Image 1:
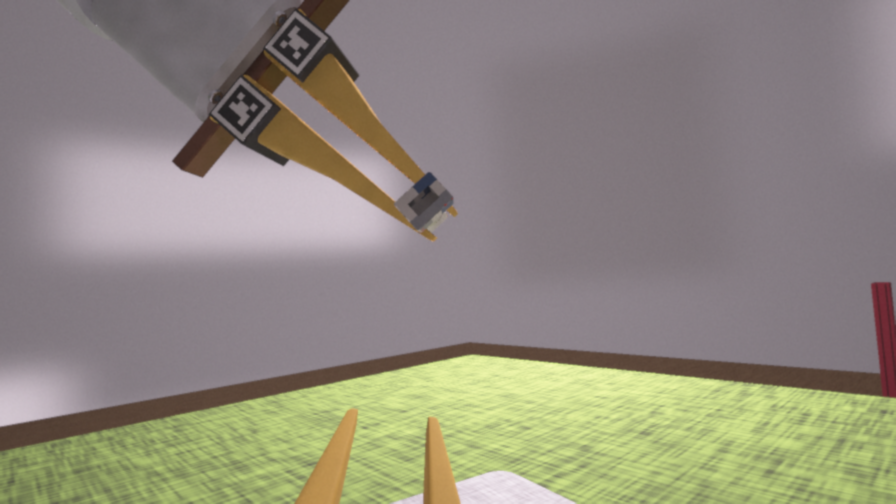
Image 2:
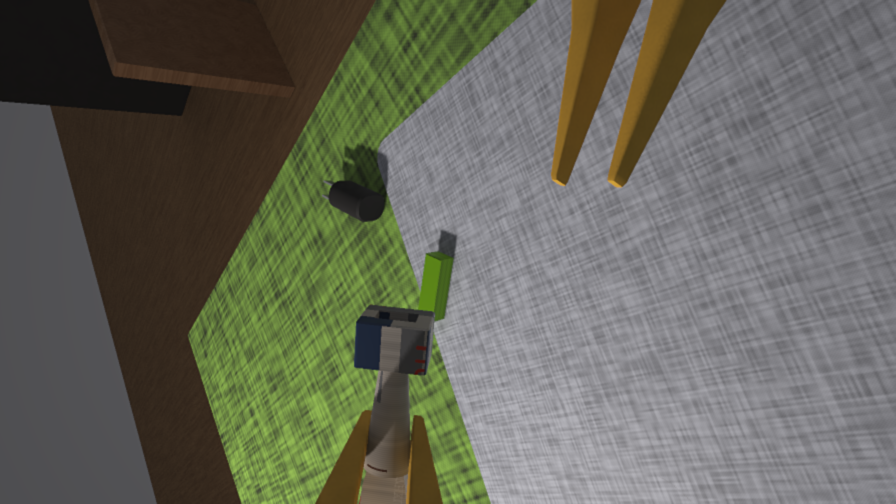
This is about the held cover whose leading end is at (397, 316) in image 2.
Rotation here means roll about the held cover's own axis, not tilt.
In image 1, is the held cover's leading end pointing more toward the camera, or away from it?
Toward
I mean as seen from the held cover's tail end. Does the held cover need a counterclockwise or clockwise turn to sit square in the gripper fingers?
Clockwise
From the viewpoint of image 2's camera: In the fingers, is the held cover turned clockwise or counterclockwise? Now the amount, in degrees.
Clockwise, 7°
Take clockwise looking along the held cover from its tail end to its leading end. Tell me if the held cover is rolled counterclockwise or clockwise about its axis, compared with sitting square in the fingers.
Counterclockwise
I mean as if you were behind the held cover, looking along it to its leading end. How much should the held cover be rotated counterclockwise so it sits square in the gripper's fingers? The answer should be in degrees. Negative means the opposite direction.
-7
